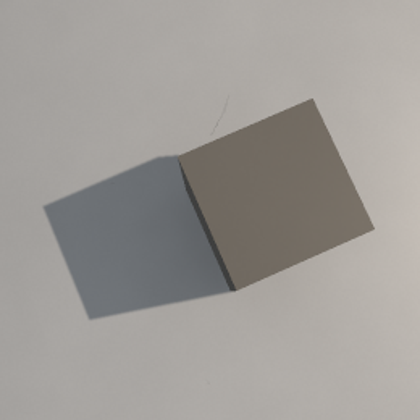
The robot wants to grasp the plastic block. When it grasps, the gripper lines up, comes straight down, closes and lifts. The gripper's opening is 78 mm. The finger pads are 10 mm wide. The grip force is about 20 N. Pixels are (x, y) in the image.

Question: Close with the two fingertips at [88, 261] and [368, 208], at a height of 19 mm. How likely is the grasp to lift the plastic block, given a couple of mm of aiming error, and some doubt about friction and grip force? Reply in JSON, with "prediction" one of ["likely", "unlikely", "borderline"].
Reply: {"prediction": "likely"}
